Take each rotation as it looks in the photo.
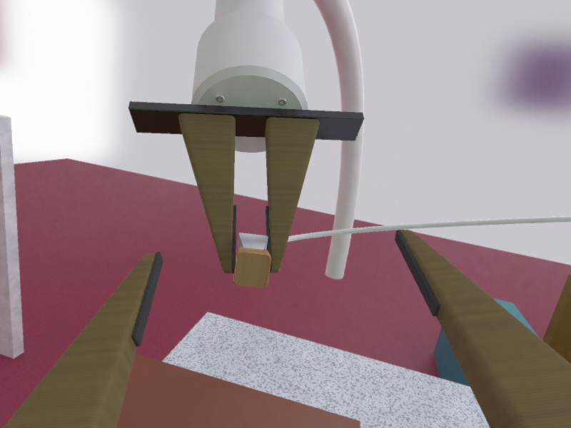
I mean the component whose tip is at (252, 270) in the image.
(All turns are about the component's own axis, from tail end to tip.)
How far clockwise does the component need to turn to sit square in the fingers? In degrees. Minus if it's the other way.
-6
